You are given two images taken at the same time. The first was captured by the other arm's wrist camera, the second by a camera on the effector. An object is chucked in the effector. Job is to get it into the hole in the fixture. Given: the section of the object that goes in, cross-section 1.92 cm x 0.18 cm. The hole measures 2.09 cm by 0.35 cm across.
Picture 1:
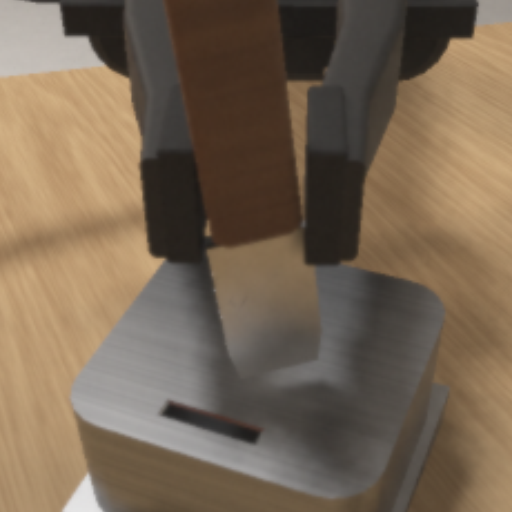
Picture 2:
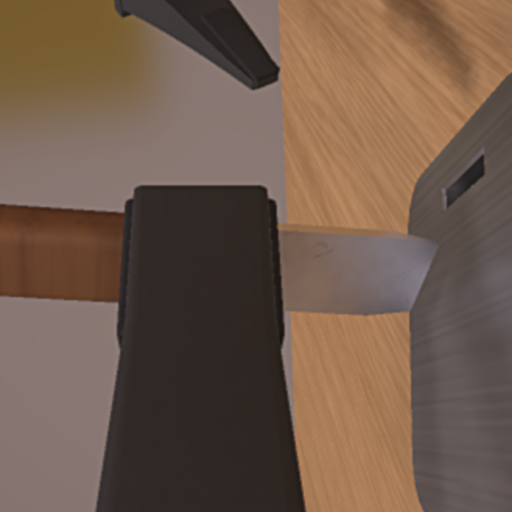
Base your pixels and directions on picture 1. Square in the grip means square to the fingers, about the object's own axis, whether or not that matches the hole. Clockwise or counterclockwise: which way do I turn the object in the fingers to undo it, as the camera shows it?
clockwise
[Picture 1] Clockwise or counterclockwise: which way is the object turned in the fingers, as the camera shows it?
counterclockwise
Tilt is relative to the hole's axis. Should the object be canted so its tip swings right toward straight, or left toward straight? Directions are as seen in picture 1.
Left
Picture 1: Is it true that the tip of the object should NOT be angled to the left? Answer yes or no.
no
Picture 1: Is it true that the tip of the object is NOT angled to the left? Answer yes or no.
yes
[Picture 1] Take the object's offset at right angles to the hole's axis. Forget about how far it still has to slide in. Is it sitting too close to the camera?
No
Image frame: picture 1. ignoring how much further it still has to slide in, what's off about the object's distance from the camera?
it's too far
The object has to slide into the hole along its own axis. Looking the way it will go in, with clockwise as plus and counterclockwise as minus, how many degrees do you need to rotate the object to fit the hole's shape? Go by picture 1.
+35°
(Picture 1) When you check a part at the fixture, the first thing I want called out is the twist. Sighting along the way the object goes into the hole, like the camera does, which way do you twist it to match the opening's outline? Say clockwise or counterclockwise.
clockwise
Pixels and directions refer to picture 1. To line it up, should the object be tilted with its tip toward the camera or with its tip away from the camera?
Tilt it 3° with its tip away from the camera.
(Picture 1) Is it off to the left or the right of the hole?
right
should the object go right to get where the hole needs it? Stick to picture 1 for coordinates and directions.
no
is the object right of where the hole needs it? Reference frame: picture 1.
yes
